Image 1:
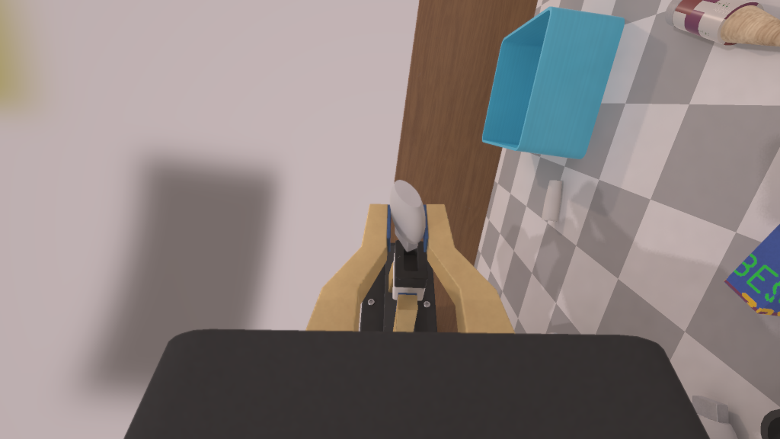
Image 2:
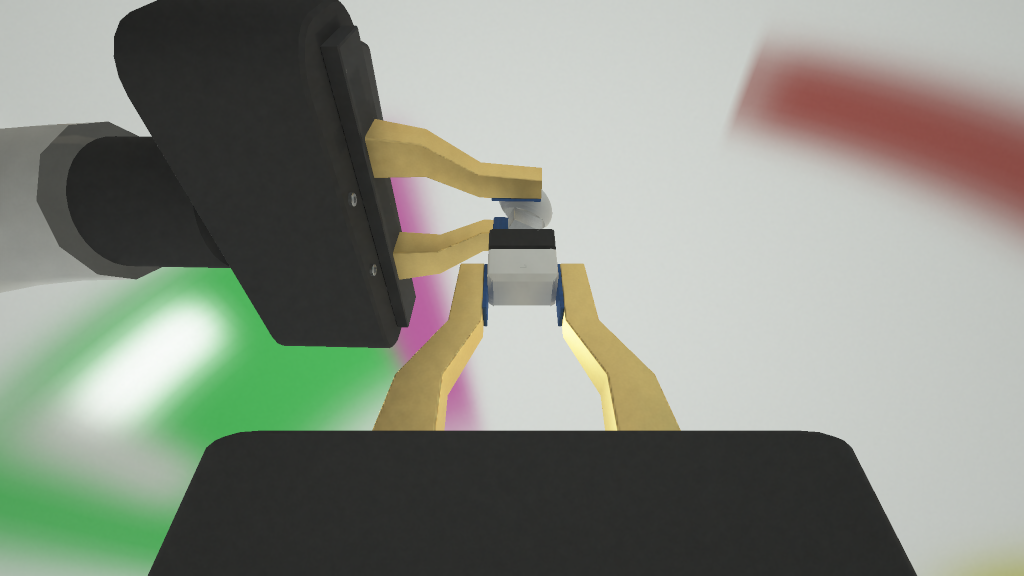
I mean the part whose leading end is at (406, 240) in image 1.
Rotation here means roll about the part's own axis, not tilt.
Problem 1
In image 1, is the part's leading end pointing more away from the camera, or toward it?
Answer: Away
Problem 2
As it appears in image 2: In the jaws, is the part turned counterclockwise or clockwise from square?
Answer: Clockwise
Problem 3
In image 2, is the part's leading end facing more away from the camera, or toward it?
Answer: Toward
